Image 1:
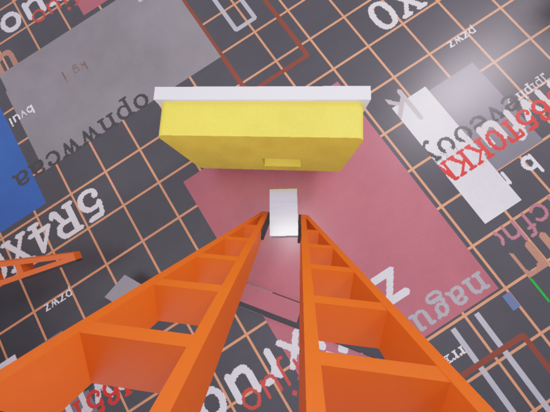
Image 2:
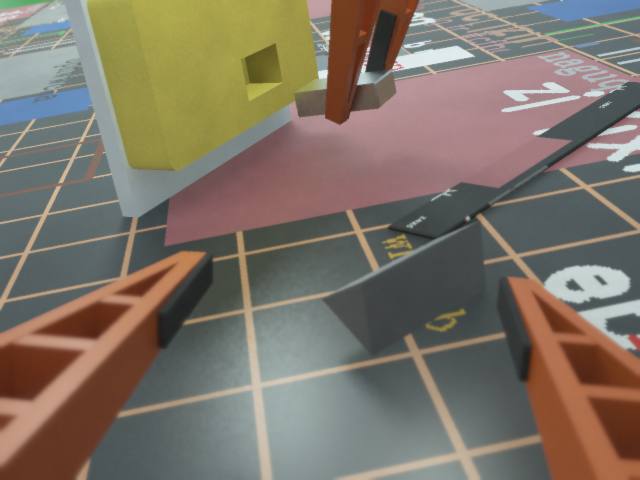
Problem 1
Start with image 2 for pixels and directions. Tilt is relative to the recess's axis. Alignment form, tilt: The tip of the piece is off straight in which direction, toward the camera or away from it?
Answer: The tip is off straight by 2° toward the camera.
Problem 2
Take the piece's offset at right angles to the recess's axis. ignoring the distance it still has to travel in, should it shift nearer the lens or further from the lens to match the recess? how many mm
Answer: nearer the lens, 4 mm
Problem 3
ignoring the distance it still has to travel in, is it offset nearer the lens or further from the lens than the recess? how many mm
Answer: further from the lens, 4 mm
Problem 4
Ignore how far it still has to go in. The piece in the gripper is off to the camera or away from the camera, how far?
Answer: Away from the camera, 4 mm.
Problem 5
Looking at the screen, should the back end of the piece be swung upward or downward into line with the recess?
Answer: downward
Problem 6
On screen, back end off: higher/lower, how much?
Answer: Higher, 5°
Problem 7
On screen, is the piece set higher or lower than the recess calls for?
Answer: lower
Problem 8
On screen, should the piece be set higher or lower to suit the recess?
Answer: higher
